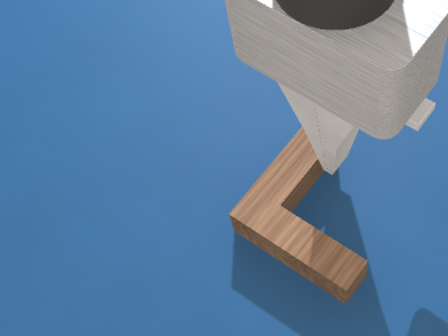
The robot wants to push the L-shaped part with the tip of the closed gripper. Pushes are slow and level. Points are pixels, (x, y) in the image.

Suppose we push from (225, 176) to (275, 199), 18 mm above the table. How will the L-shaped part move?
It slides along with almost no turn.

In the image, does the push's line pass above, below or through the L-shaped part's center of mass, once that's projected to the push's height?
Through it

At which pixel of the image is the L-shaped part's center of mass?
(297, 213)

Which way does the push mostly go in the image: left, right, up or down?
right
